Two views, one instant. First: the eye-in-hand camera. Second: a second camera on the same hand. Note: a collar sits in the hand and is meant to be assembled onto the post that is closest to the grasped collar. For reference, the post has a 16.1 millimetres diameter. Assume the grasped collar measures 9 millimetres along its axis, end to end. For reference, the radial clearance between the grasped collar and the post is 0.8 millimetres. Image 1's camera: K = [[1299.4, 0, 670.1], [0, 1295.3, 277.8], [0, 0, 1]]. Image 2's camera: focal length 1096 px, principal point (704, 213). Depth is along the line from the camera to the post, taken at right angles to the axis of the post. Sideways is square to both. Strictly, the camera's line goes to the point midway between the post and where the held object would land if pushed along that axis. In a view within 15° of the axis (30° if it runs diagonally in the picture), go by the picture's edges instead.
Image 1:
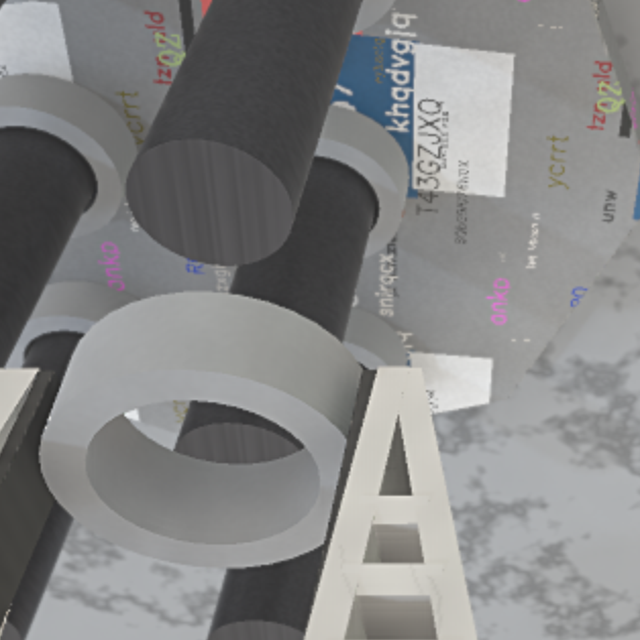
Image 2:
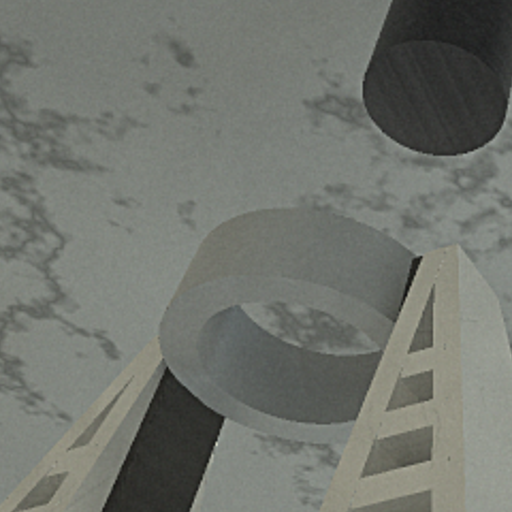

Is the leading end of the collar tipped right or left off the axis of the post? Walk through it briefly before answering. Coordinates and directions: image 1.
Leading end at (225, 395)
10 mm back along its center line: (201, 490)
If it were straight, that would be at (194, 490)
The difference has a component of 6.6 px right
At about 13.44 px/mm, that's 6.6 / 13.44 = 0.5 mm
Its tail end leans asin(0.5 / 10) = 3° that way, so its leading end points left
Answer: Left

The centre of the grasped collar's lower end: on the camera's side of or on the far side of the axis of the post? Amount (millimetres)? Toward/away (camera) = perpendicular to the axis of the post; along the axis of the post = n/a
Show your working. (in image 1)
Image 1: leading end at (225, 395), post at (210, 205)
Image 2: leading end at (323, 296), post at (435, 100)
Let g be the gap along the axis, d the offset away from image 1's camera, and s the offset to the right in image 1
s ≈ 6.7 mm
In image 1 it looks 14.5 mm out along the axis: 0.67 g + 0.74 d - 0.03 s = 14.5
In image 2 it looks 21.4 mm out along the axis: 0.61 g - 0.76 d + 0.23 s = 21.4
Solving: g = 26.9 mm, d = -4.5 mm
Answer: 4.5 mm to the camera's side
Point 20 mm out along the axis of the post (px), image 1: (154, 347)
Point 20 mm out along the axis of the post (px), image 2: (402, 219)
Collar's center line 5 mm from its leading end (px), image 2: (308, 336)
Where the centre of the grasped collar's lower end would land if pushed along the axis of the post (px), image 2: (379, 128)
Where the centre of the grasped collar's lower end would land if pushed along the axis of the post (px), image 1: (289, 196)
